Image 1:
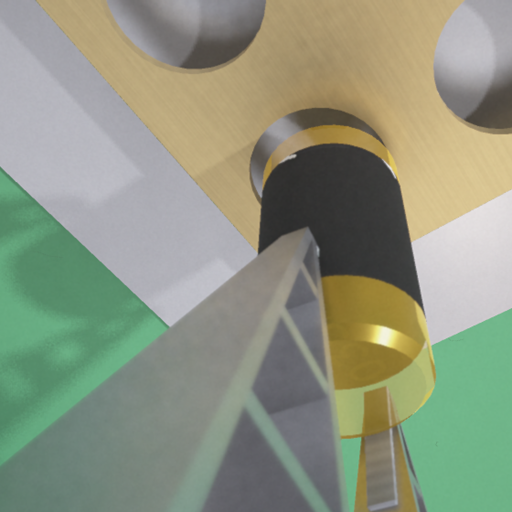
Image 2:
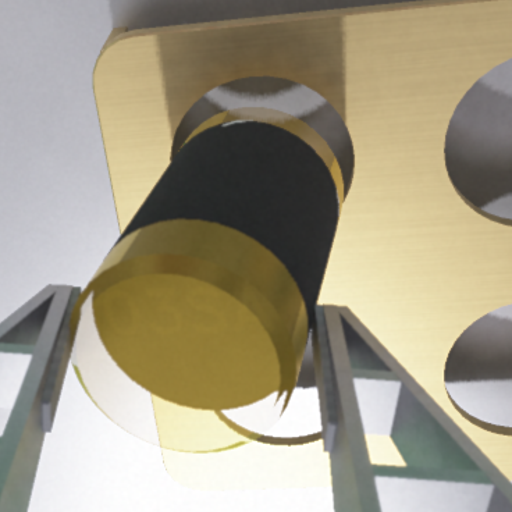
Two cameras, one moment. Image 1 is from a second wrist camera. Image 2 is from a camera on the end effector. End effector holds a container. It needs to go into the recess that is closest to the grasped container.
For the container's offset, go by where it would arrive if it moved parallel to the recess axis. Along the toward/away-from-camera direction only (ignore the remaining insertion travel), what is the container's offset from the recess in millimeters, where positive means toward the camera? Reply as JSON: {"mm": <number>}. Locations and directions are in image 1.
{"mm": 1.0}
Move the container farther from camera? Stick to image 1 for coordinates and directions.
Yes
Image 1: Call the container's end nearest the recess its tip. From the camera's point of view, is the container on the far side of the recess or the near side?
The near side
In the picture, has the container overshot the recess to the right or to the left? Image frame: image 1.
It has overshot to the right.
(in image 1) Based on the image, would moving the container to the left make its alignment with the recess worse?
No
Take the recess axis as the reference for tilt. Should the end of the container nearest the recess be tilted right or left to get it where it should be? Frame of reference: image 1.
right
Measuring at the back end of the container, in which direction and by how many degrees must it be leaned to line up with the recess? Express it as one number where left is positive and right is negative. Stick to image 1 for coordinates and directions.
+2.6°
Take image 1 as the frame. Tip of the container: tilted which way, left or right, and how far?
2.6° to the left
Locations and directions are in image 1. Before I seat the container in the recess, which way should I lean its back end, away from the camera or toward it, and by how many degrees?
Toward the camera, by 8.0 degrees.
